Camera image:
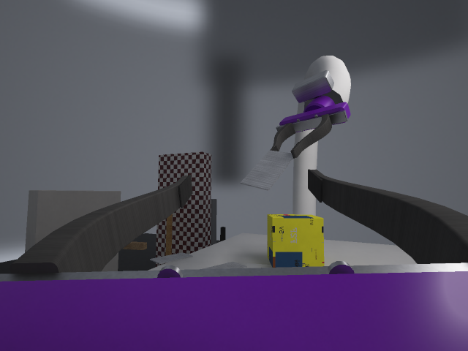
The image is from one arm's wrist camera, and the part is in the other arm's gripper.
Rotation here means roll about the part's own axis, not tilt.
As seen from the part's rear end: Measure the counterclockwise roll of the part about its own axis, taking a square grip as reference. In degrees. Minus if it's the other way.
16
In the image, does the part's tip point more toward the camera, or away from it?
toward
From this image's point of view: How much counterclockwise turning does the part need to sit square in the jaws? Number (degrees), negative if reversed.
16
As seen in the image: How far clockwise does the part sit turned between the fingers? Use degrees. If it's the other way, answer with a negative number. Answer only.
16
